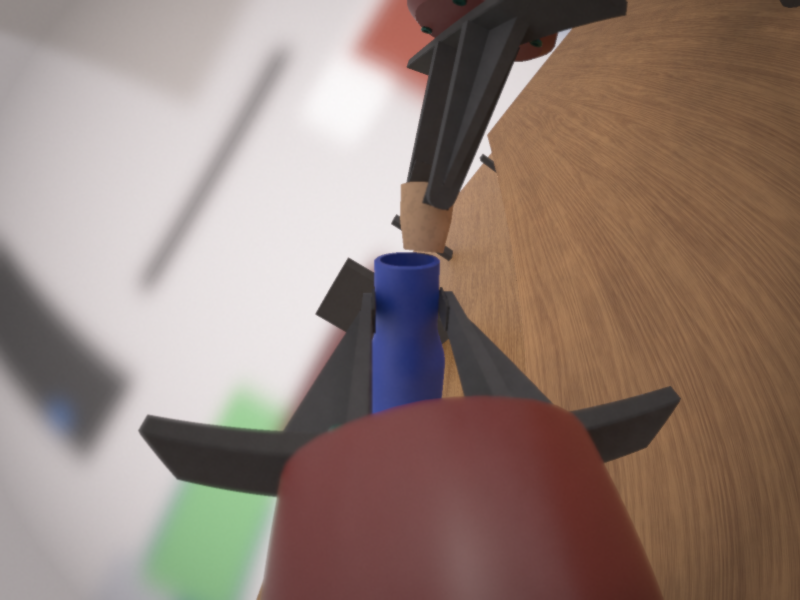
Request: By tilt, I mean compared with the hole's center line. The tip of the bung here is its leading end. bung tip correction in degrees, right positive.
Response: 4

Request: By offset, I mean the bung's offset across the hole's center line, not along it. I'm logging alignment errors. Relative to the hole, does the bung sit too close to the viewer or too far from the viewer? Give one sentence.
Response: It sits too far from the viewer.

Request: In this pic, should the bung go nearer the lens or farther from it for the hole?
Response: Nearer

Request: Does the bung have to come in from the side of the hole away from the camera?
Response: Yes

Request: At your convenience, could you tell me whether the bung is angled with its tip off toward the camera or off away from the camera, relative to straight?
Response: Toward

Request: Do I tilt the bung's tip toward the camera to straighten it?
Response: No.

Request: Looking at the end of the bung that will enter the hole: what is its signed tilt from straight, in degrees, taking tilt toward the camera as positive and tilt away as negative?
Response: 11°

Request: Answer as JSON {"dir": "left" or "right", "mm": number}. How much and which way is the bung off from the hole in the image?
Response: {"dir": "right", "mm": 6.1}

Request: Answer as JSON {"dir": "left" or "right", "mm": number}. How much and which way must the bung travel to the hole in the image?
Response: {"dir": "left", "mm": 6.1}

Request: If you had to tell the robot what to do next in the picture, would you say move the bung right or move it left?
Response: I'd say move it left.
